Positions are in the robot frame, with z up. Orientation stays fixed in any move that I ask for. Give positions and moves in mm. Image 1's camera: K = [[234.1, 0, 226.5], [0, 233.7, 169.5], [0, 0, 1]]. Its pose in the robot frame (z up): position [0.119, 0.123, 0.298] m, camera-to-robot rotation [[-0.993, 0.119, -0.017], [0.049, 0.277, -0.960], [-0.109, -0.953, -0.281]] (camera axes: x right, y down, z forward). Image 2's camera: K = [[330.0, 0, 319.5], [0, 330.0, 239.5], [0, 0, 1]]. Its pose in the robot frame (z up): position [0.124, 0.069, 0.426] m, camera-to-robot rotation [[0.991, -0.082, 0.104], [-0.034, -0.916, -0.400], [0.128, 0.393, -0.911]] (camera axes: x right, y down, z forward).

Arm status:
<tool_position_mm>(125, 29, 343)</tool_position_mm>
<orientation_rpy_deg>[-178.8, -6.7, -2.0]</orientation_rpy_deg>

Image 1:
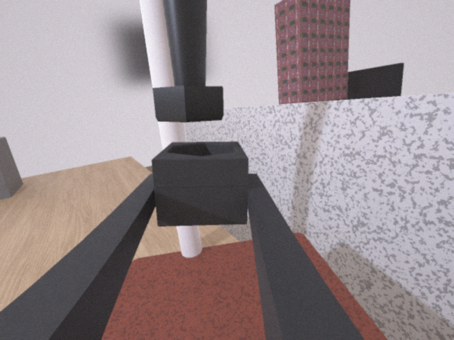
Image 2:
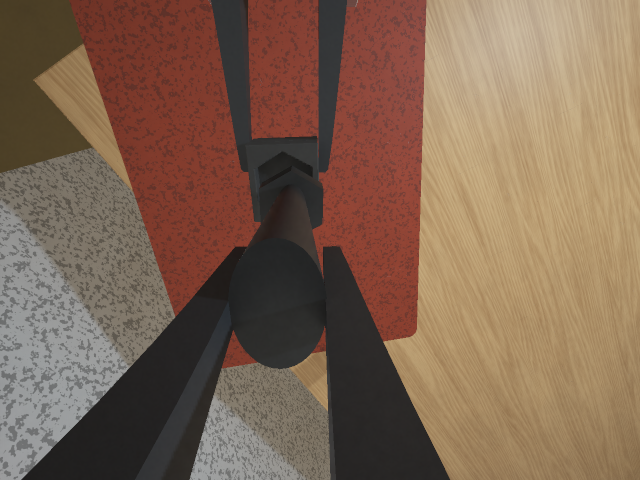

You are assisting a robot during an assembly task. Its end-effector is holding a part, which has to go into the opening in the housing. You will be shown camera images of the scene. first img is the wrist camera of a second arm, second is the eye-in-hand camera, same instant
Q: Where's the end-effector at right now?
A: (125, 29, 343)
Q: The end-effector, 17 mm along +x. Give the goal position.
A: (142, 29, 343)
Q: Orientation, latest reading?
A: [-178.8, -6.7, -2.0]
